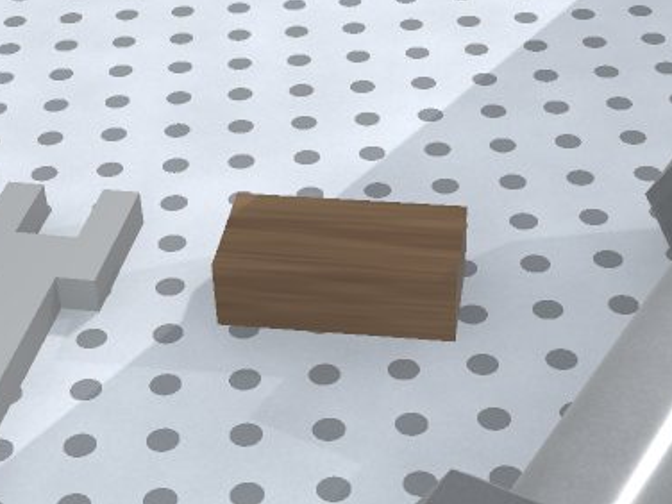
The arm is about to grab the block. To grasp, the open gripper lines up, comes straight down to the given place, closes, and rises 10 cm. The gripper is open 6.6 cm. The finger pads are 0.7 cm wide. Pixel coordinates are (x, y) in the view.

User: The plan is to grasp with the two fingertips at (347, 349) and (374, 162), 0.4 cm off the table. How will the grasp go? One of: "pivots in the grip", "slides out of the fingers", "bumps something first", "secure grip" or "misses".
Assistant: secure grip
